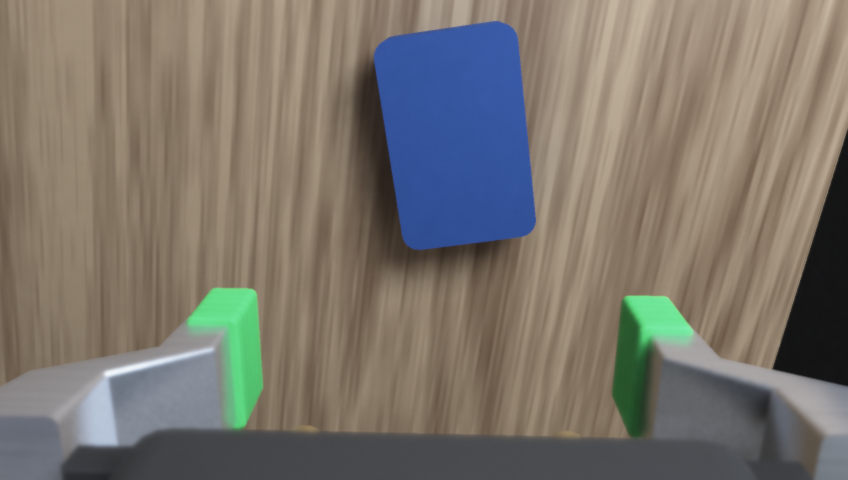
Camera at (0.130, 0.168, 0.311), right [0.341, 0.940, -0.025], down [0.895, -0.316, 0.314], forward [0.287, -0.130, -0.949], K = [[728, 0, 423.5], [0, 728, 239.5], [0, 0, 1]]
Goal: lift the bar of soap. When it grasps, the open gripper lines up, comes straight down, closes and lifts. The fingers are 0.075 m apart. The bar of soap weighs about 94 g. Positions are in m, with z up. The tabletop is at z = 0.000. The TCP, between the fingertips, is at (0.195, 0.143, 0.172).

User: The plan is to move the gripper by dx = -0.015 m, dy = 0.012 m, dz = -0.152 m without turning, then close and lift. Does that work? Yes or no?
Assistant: Yes

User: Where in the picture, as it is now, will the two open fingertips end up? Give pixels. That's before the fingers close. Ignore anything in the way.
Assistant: (363, 131) and (550, 134)

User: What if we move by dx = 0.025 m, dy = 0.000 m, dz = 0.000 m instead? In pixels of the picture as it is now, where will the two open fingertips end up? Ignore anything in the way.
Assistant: (306, 438) and (646, 445)
